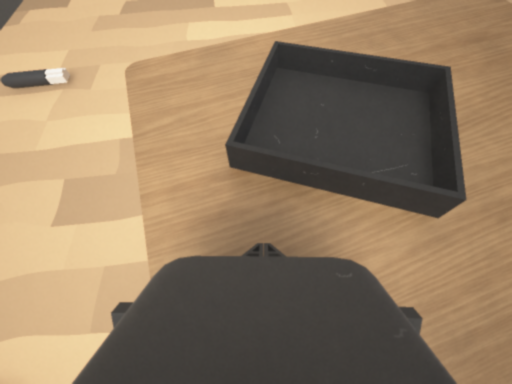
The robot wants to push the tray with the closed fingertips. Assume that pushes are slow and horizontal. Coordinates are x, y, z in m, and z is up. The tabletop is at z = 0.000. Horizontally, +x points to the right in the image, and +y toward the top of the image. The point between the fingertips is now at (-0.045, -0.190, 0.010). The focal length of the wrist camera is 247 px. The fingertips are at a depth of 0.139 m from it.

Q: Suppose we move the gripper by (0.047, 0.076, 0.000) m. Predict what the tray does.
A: It slides along with almost no turn.

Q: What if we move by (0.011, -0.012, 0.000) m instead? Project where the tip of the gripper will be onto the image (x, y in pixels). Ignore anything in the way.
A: (284, 268)

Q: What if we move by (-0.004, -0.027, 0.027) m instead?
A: (255, 291)

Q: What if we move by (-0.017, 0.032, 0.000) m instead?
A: (235, 197)

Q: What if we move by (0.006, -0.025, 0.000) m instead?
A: (275, 294)

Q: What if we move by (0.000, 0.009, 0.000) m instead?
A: (263, 232)

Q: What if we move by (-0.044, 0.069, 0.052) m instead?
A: (177, 87)
